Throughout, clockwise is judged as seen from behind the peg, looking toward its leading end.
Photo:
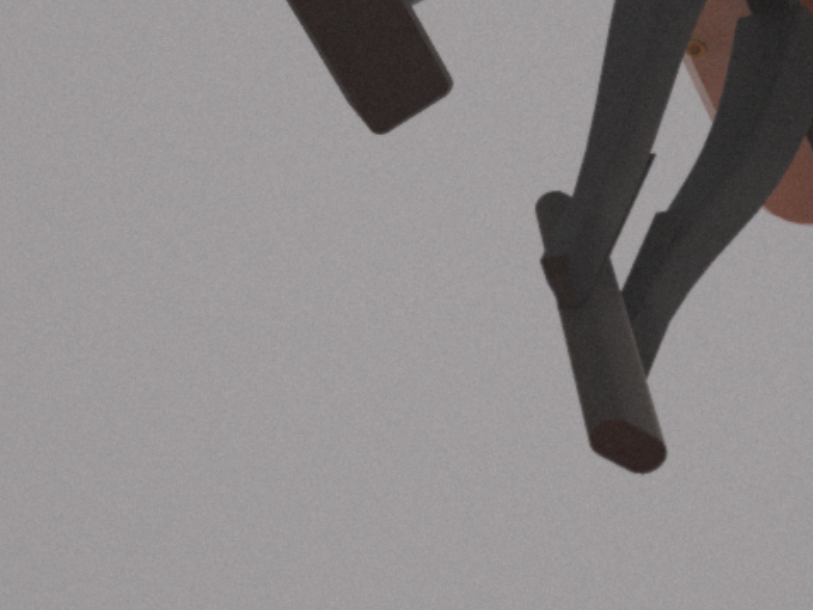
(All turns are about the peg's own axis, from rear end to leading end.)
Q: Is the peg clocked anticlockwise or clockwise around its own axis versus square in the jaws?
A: Clockwise

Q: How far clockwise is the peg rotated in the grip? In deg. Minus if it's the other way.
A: 29
